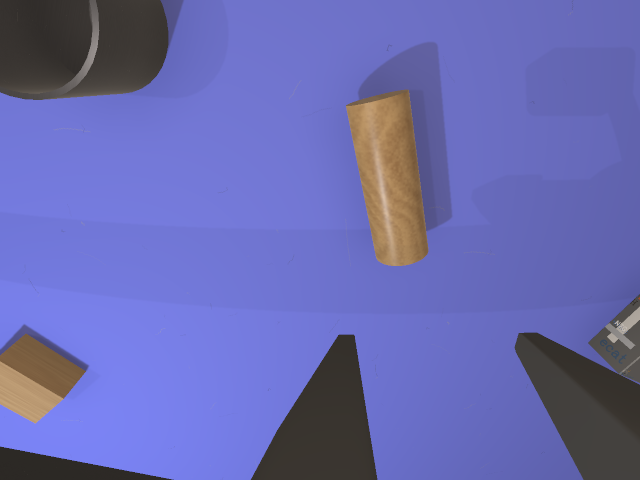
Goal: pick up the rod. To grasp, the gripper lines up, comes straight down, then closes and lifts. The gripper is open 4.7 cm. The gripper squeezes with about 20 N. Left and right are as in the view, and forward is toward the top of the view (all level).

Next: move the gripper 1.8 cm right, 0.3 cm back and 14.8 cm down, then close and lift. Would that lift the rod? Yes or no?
No

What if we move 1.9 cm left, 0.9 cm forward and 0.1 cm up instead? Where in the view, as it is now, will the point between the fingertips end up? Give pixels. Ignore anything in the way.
(371, 319)

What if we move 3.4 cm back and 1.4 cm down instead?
(410, 385)

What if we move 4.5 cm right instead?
(589, 342)

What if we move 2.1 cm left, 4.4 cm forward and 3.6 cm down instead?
(358, 162)

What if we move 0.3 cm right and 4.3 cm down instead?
(410, 268)

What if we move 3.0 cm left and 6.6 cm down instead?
(329, 241)

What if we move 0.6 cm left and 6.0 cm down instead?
(382, 247)
